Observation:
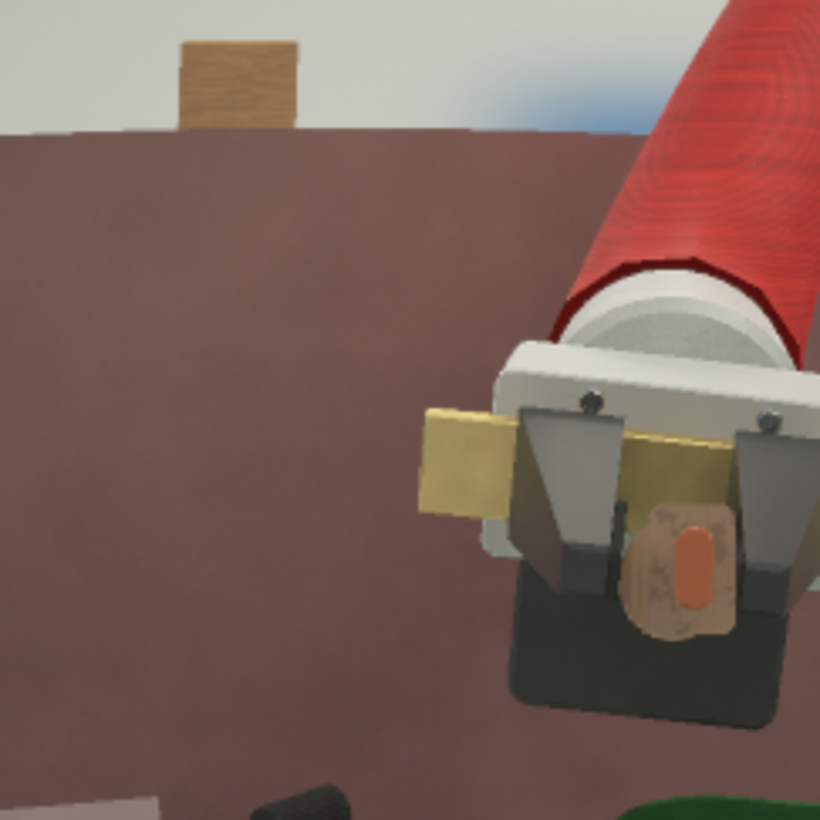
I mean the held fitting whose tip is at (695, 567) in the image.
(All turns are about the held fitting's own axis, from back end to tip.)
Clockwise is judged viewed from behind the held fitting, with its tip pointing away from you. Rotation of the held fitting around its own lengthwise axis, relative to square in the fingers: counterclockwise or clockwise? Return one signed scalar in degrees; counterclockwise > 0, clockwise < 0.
-5.9
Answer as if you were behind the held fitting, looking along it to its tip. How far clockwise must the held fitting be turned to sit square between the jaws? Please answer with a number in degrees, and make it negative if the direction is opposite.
-5.9
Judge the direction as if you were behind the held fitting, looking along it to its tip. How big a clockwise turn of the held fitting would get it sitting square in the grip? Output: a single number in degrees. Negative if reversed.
-5.9
